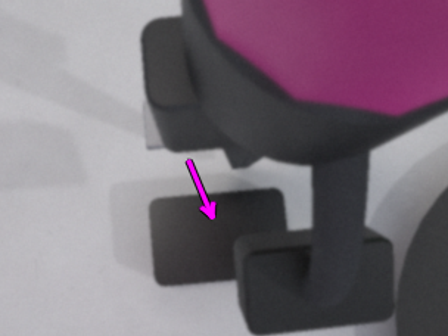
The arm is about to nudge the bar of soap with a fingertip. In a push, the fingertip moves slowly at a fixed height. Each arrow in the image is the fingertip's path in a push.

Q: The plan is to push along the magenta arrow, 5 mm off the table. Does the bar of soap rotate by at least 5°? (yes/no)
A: no
